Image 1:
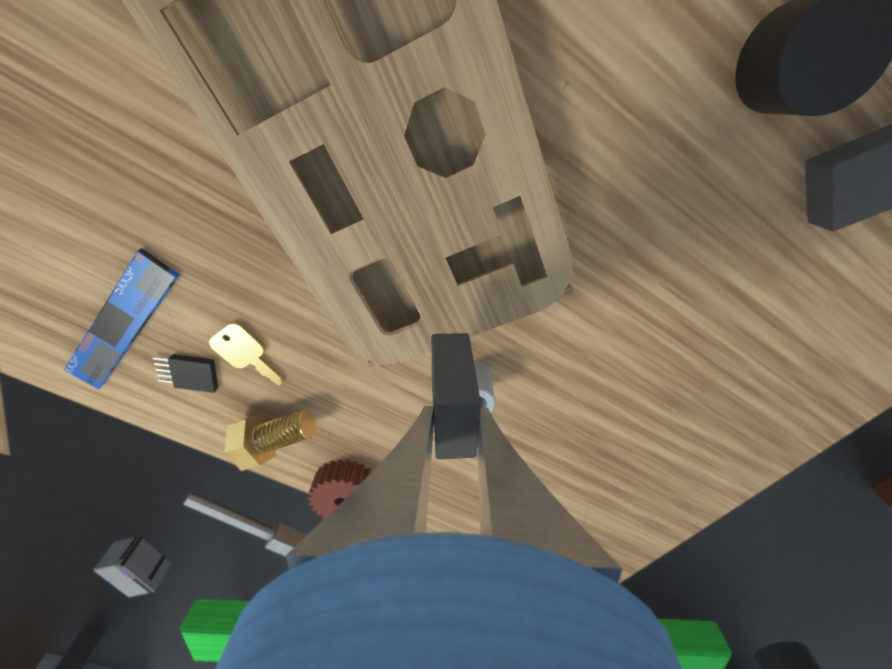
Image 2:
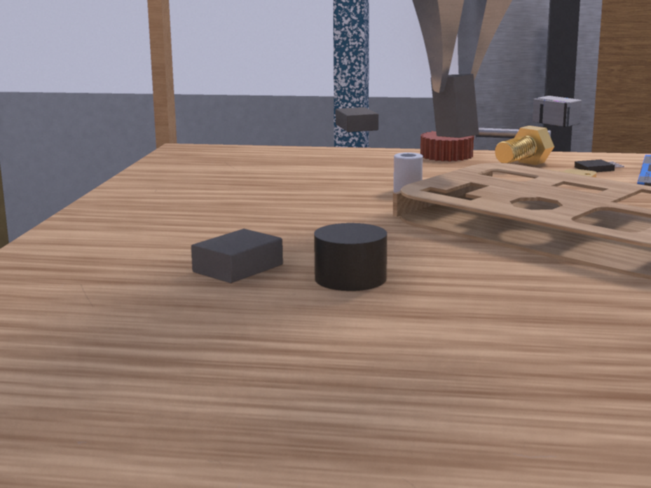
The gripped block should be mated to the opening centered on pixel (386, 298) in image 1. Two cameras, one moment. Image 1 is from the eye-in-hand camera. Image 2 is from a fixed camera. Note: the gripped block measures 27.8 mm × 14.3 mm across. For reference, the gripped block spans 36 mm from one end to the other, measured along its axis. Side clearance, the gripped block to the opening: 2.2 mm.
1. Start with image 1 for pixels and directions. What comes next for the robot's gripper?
Swing the gripped block's back end 5 deg left and 7 deg closer to the camera, pivoting on its leading end. Turn it 24 deg counterclockwise, as seen from its back end. Shift the gripped block 29 mm left and 12 mm closer to the camera. Then push it straight in.
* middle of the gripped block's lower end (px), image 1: (449, 360)
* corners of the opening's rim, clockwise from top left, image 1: (348, 274), (388, 256), (422, 321), (385, 335)
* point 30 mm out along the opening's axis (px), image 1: (376, 333)
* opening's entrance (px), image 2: (508, 174)
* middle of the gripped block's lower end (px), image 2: (457, 135)
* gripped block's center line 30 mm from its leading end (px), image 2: (452, 85)
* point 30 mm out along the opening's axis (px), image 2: (510, 125)
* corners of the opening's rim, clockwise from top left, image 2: (477, 173), (494, 168), (539, 176), (523, 181)
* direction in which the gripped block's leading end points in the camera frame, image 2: [0.12, 0.97, 0.20]
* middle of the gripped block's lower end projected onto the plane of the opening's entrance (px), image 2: (456, 174)
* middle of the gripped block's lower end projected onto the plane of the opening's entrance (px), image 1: (449, 331)
